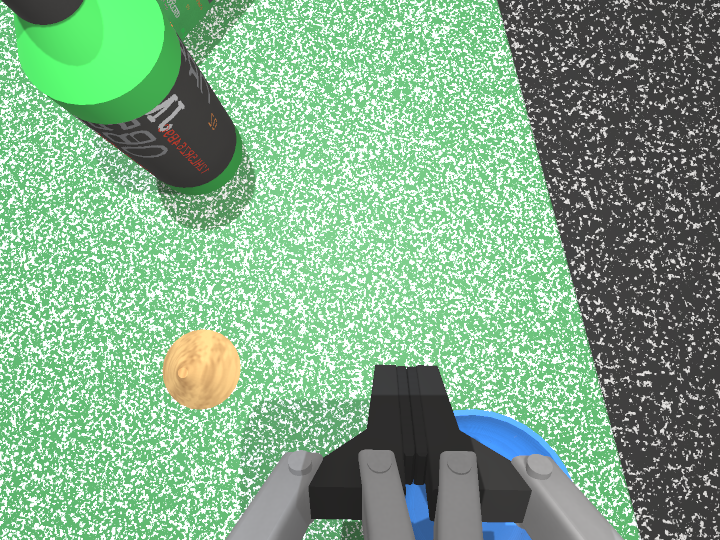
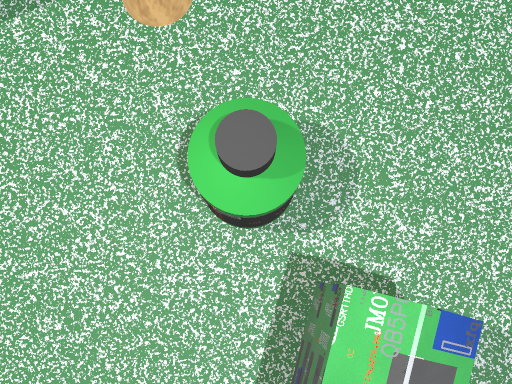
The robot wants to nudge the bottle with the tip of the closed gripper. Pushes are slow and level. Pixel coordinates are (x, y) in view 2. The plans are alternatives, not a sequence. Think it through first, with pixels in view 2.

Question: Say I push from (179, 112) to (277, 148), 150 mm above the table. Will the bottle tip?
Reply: Center of mass: (247, 168)
The push is 150 mm up, and the edge of the base is 30 mm past the center of mass.
Tipping takes table friction over about 0.2, and most tables have more.
Answer: Yes

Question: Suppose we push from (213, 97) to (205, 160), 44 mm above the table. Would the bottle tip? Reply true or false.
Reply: Center of mass: (247, 168)
The push is 44 mm up, and the edge of the base is 30 mm past the center of mass.
Tipping takes table friction over about 0.7, and most tables have less.
Answer: false

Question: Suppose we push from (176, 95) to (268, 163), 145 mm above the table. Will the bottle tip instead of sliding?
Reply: Center of mass: (247, 168)
The push is 145 mm up, and the edge of the base is 30 mm past the center of mass.
Tipping takes table friction over about 0.2, and most tables have more.
Answer: Yes
